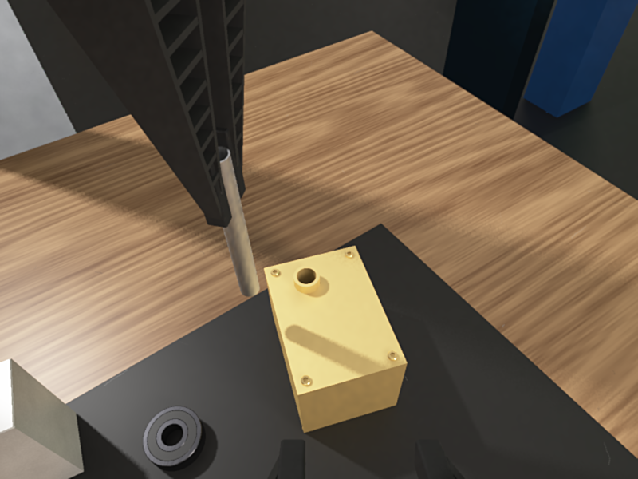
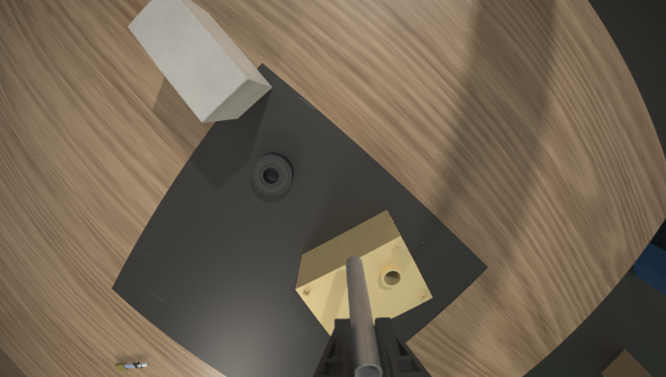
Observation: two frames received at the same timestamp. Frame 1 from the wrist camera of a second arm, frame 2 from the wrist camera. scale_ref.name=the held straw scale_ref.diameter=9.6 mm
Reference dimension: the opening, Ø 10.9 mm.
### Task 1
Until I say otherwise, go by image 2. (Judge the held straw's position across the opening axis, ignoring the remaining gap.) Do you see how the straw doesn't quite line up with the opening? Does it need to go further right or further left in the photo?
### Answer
It needs to go further right.

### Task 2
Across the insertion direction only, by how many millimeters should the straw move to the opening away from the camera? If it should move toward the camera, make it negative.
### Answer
+27 mm
